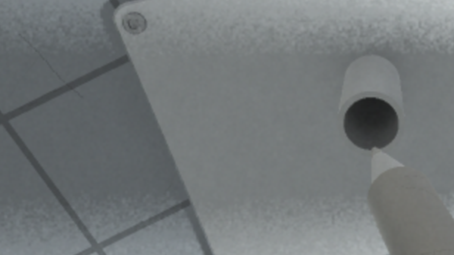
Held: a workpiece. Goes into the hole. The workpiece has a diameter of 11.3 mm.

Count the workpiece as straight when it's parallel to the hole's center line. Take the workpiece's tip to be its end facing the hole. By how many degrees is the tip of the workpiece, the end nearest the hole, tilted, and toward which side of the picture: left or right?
11° to the left
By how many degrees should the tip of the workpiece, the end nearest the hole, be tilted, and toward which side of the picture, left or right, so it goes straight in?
11° to the right
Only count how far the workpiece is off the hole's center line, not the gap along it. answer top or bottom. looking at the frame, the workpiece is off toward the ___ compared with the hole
top
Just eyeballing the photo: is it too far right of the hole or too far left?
It's too far right.
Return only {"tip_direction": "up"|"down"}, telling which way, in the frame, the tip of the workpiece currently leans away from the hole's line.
{"tip_direction": "up"}
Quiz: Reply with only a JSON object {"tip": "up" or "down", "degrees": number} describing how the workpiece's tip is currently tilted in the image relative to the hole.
{"tip": "up", "degrees": 5}
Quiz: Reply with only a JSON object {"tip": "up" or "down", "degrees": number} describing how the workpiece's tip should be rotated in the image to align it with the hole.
{"tip": "down", "degrees": 5}
